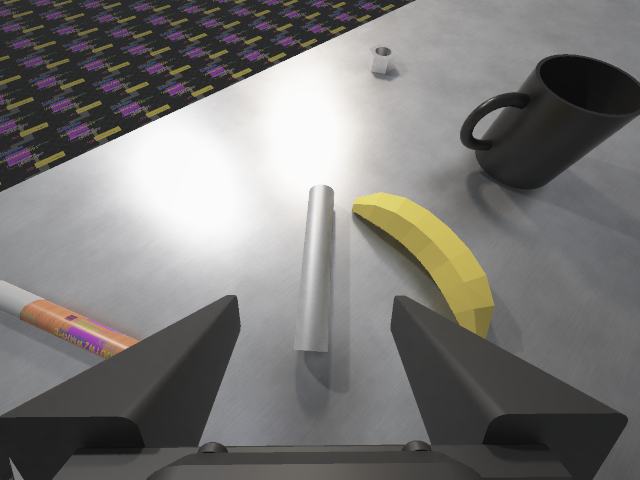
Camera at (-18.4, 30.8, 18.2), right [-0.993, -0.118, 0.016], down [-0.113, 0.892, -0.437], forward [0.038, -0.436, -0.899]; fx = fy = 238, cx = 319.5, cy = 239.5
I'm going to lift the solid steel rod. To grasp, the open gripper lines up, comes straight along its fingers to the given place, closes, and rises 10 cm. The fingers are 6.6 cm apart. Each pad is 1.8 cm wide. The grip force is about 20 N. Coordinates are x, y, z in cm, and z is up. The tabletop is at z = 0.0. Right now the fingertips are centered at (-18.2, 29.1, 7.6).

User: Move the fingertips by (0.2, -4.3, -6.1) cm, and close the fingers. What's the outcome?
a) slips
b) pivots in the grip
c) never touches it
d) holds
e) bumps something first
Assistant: d

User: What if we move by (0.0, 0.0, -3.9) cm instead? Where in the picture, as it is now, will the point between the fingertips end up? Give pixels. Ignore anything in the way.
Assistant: (315, 323)

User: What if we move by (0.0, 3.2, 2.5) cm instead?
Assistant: (301, 414)
